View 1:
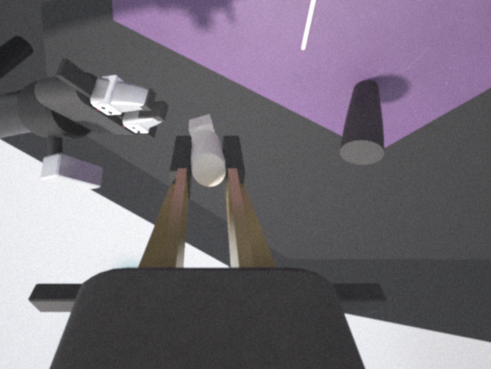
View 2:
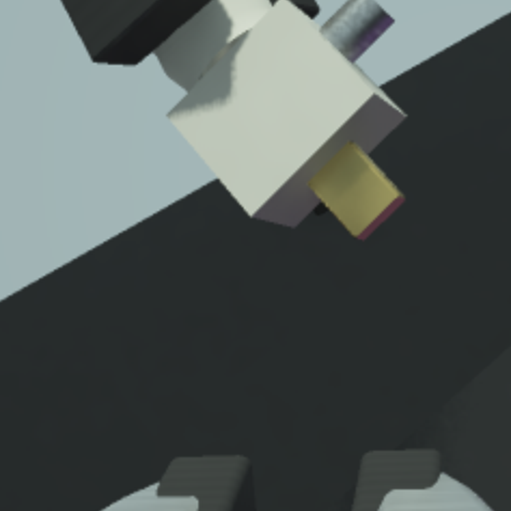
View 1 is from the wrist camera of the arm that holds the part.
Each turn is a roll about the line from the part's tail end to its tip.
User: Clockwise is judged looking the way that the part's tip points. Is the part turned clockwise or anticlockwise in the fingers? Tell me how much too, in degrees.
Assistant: 15 deg anticlockwise
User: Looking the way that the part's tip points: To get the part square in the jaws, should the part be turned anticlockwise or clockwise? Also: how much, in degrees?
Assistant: 15 deg clockwise
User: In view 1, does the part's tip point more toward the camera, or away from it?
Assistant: Away
